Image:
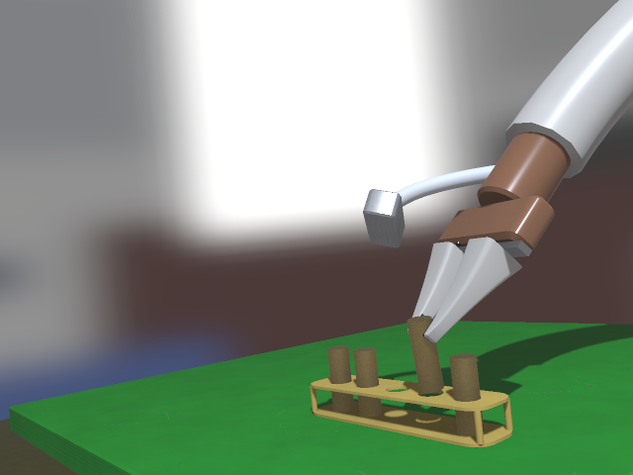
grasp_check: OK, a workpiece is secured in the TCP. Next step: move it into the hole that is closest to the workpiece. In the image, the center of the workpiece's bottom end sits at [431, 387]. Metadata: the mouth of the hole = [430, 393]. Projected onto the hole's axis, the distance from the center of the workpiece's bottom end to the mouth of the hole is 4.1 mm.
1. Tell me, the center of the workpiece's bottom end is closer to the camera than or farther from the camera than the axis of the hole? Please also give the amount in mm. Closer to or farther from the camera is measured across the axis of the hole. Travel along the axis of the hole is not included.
Unclear from this view: probably between 10 mm closer and 4 mm farther. I'd look again from closer, or from another side.
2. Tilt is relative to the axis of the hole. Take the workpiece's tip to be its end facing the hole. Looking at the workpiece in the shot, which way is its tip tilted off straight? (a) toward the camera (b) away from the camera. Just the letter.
b
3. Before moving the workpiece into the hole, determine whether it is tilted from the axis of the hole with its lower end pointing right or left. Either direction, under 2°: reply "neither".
right
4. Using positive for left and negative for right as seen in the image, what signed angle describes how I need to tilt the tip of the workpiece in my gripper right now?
4°
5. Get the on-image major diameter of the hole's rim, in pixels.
26
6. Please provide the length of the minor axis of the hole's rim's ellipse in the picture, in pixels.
6
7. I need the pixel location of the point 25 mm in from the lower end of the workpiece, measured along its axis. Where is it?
[426, 356]
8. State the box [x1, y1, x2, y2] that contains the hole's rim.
[417, 390, 443, 396]
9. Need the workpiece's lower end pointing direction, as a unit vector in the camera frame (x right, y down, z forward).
[0.19, 0.98, 0.09]
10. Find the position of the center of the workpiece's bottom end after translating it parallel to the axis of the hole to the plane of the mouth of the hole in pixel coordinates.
[432, 393]
